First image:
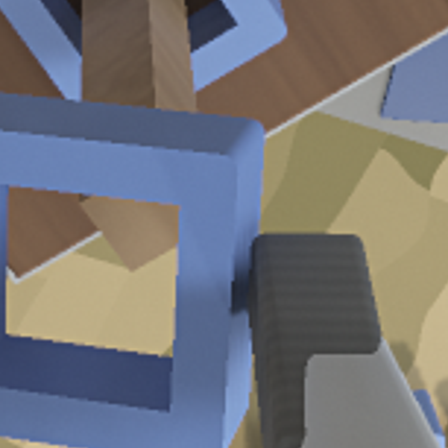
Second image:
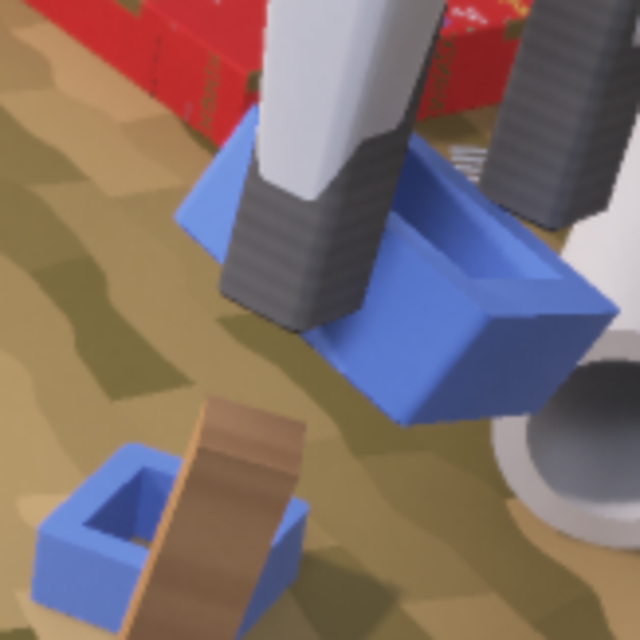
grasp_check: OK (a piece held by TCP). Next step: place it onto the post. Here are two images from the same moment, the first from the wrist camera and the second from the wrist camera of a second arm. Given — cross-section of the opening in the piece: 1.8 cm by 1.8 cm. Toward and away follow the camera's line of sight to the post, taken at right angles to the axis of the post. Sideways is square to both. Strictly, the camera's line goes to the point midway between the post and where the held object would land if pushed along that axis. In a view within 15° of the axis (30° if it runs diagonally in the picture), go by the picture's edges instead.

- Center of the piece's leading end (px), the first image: x=104, y=252
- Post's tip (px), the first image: x=144, y=215
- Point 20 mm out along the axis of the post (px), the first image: x=150, y=324
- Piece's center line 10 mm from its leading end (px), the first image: x=73, y=290
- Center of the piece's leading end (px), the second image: x=356, y=317
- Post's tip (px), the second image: x=252, y=434
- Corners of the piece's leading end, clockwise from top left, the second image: x=166, y=216, x=319, y=220, x=540, y=416, x=399, y=429
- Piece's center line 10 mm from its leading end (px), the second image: x=428, y=224
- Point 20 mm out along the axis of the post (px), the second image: x=328, y=238
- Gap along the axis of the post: 12.9 mm
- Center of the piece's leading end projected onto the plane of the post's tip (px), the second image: x=307, y=441
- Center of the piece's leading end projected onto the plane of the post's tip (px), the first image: x=104, y=185

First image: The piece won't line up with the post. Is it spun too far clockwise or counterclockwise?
It's spun 34° too far clockwise.

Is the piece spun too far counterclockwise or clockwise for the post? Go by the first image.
Clockwise

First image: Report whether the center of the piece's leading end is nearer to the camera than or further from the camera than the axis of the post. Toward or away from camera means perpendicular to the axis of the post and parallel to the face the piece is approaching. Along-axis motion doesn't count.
Nearer

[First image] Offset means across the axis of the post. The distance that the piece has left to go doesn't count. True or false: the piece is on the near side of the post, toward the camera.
True

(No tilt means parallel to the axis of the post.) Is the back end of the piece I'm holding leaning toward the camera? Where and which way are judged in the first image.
Yes.

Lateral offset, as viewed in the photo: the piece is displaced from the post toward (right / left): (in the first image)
Left

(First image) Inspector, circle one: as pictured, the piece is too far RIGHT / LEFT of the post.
Left

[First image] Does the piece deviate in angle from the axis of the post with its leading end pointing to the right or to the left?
Right

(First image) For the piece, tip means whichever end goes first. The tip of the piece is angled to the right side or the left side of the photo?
It is angled to the right side.

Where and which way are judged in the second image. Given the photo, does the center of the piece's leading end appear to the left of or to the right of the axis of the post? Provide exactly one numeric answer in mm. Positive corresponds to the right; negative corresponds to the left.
+4.6
